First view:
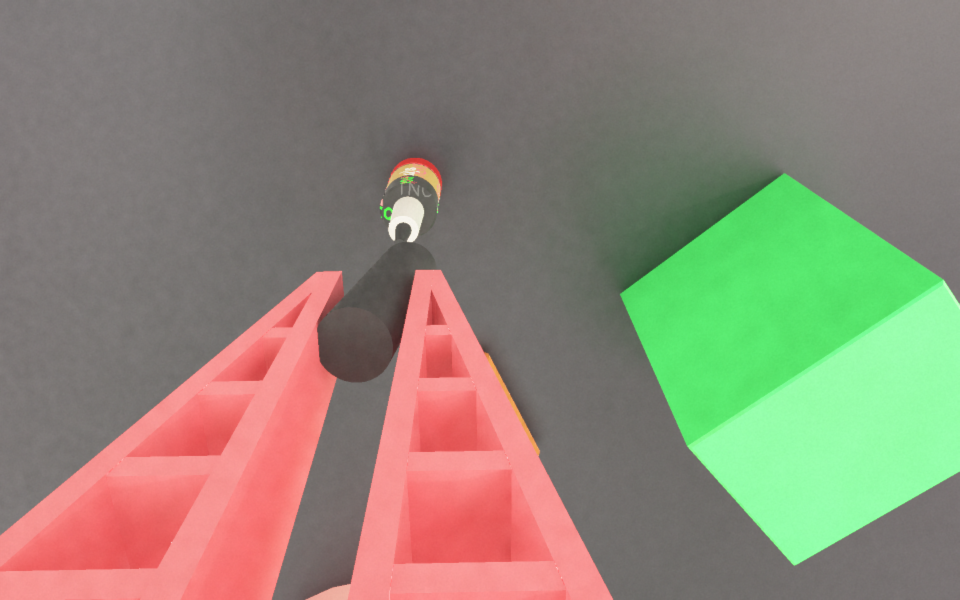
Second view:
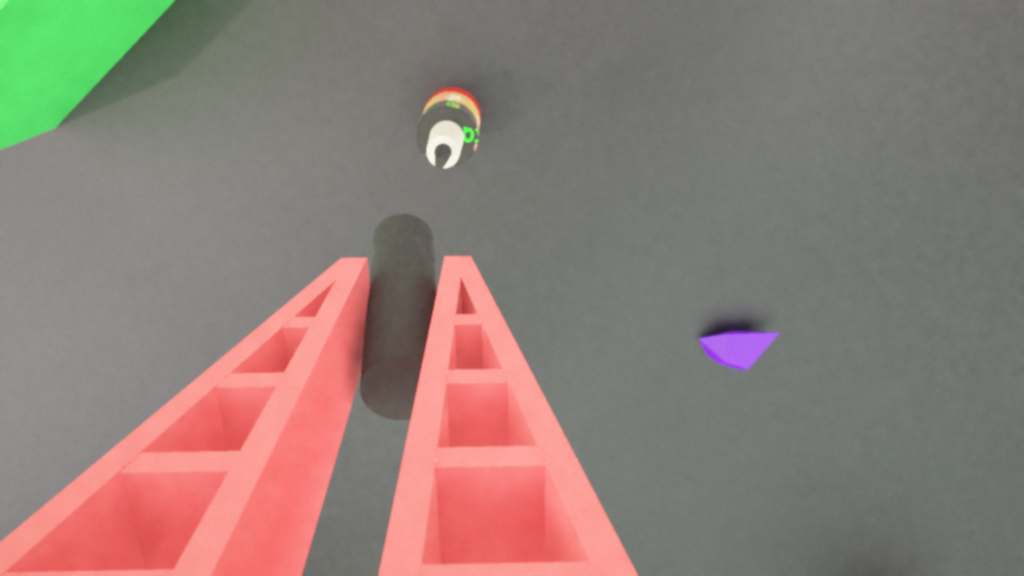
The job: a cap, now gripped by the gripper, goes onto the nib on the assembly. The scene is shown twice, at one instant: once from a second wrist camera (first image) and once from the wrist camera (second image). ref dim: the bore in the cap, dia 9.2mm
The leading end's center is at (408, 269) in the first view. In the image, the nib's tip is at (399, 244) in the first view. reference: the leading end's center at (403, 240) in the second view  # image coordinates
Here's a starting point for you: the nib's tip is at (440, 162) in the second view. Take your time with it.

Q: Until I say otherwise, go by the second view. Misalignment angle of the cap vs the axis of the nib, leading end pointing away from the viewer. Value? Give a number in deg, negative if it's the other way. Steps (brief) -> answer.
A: If it were straight, the cap would be seen about 21° from end-on
It's seen about 28° from end-on
Its rear end leans 28 - 21 = 7° away from the viewer, so its leading end points toward the viewer
=> -7
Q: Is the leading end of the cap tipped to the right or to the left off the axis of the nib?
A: Left
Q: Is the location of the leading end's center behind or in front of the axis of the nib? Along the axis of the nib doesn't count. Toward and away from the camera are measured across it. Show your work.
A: The second view: leading end at (403, 240), nib at (440, 162)
The first view: leading end at (408, 269), nib at (399, 244)
Let g be the gap along the axis, d the offset away from the second view's camera, and s the offset to the right in the second view
s ≈ -2.9 mm
In the second view it looks 16.2 mm out along the axis: 0.25 g + 0.97 d + 0.03 s = 16.2
In the first view it looks 4.5 mm out along the axis: 0.36 g - 0.93 d - 0.03 s = 4.5
Solving: g = 33.4 mm, d = 8.2 mm
=> Behind
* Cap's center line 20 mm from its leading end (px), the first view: (389, 296)
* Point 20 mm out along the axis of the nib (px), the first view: (391, 274)
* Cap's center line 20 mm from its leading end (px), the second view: (402, 294)
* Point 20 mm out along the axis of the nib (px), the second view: (434, 186)
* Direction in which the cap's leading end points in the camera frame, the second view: [-0.11, -0.52, 0.85]
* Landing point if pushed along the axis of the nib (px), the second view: (419, 191)
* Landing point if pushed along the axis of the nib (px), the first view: (419, 218)
